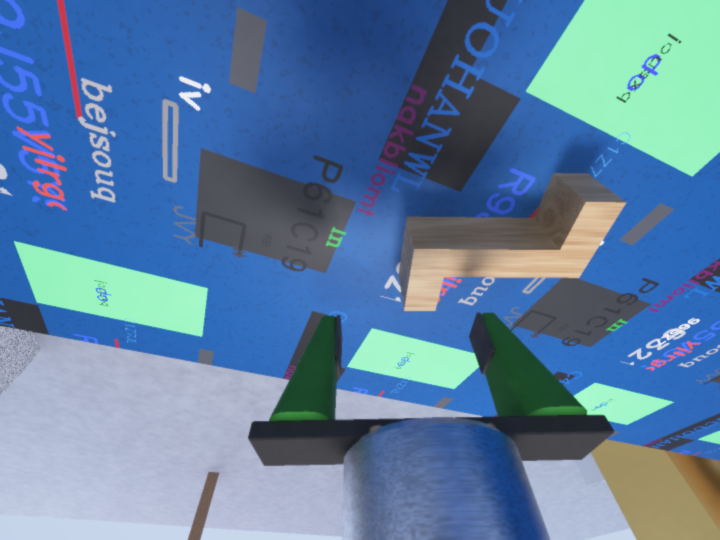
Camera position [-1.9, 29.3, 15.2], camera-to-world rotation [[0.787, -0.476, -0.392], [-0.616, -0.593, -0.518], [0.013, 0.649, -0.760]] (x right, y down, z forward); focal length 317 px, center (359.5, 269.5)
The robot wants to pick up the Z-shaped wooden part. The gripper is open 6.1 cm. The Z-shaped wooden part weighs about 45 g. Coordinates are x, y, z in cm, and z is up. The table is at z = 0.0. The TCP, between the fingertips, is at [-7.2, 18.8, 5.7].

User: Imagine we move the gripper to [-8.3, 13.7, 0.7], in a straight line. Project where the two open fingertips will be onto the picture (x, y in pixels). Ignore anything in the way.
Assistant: [379, 313] and [469, 311]

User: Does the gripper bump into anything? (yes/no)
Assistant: no
